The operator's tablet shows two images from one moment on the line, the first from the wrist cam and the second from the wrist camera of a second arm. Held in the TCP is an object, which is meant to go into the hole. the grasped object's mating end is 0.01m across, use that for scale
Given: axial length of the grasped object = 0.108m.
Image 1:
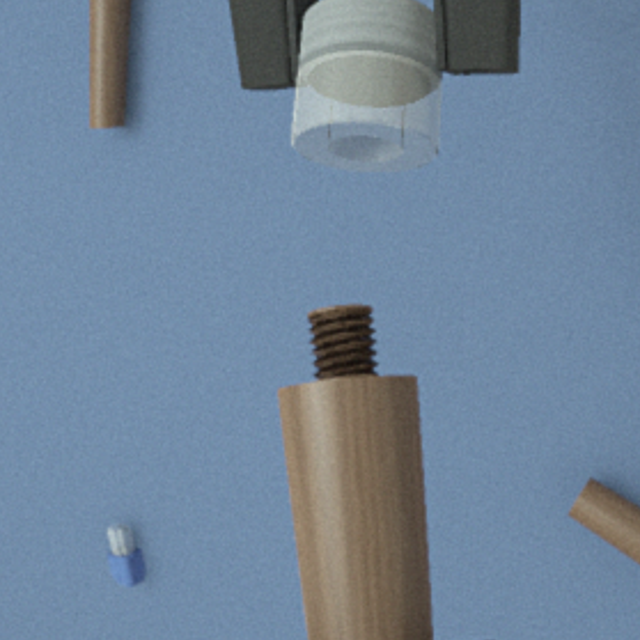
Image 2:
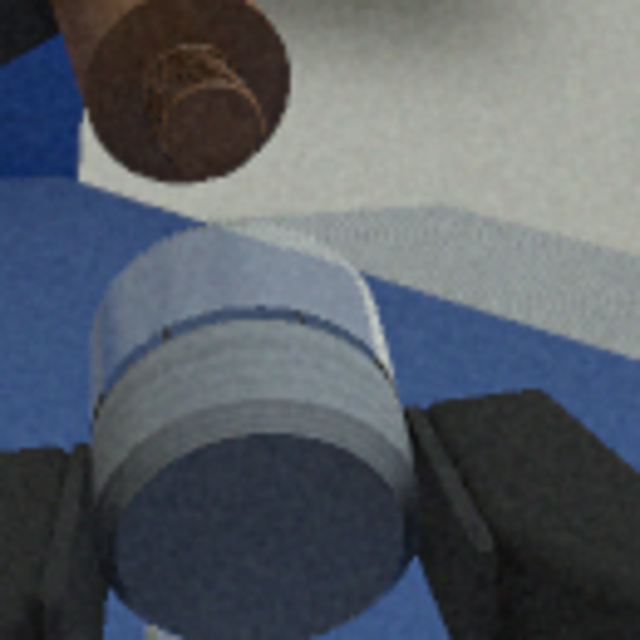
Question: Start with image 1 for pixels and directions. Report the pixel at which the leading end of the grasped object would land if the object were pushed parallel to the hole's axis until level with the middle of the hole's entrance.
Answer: [353, 138]

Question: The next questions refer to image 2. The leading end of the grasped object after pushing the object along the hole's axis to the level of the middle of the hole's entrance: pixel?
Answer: [233, 295]

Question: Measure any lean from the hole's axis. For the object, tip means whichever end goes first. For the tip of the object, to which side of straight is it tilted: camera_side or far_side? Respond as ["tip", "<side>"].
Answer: ["tip", "camera_side"]

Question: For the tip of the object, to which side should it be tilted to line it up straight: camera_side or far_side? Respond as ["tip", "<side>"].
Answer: ["tip", "far_side"]

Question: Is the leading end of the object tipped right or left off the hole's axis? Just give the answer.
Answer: Right

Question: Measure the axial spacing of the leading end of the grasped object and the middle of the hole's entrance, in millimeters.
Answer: 26.8

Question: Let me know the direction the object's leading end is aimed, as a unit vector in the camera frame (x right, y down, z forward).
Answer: [0.17, 0.40, -0.90]

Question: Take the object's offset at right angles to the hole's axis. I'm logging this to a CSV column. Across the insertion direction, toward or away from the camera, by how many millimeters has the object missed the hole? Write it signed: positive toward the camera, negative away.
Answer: 4.5

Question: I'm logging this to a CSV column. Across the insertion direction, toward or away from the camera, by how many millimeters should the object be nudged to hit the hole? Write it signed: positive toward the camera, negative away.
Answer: -4.5

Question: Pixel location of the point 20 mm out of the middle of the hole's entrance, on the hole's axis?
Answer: [218, 213]

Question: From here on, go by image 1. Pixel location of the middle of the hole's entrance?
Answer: [364, 149]

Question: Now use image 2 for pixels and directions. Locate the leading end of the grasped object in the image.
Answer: [212, 132]

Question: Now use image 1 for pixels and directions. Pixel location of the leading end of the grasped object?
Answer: [340, 310]

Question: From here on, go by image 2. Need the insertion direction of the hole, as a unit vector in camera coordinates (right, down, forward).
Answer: [0.03, 0.48, -0.88]

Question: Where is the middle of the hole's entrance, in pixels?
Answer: [235, 343]

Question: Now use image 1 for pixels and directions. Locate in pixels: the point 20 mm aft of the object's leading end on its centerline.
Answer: [353, 447]

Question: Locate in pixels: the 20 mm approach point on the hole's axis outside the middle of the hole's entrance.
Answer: [355, 271]

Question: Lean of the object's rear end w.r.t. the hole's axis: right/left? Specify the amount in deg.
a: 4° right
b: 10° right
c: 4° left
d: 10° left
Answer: b

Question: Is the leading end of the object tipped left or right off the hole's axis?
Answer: Left
